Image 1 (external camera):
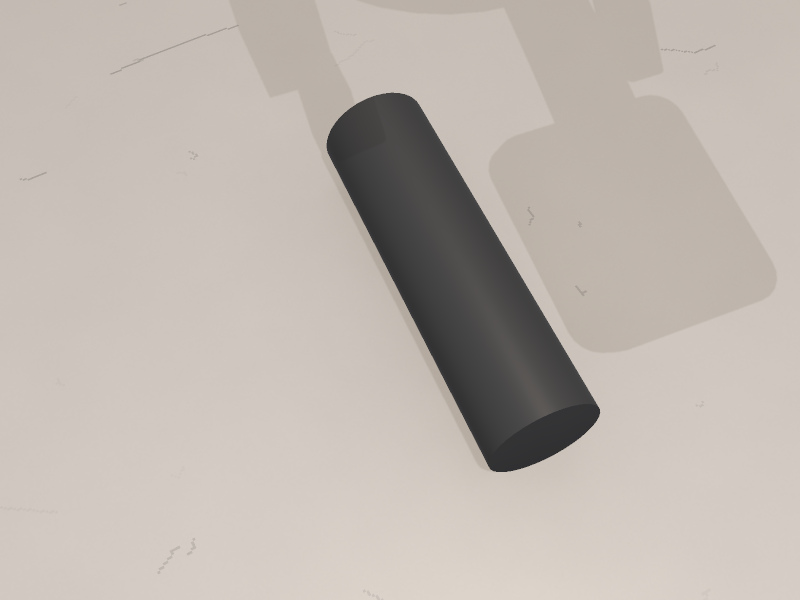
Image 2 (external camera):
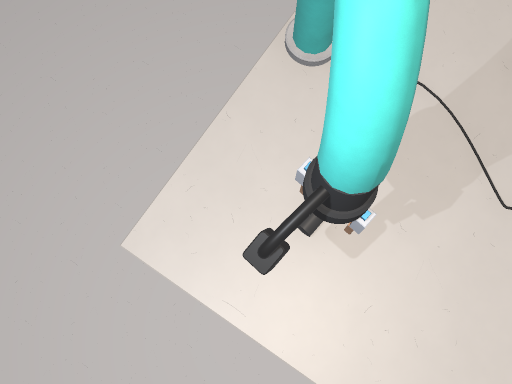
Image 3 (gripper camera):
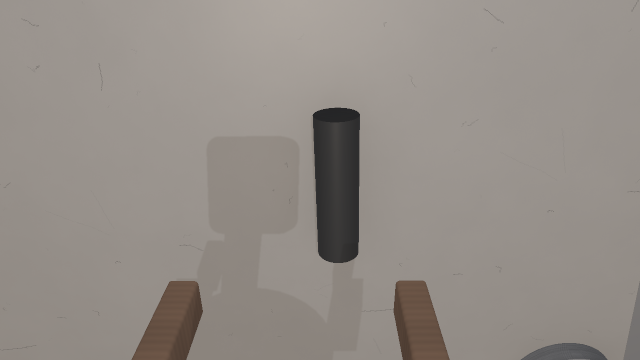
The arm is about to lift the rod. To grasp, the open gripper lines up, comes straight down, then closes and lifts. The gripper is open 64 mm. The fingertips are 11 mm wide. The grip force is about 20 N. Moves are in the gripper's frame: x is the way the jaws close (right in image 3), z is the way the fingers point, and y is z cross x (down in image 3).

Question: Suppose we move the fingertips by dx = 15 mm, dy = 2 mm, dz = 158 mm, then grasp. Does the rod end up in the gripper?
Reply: Yes

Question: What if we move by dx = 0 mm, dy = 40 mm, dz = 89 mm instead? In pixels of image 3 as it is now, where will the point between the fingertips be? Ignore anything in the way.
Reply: (309, 243)

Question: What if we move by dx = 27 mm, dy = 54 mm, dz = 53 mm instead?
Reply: (361, 309)
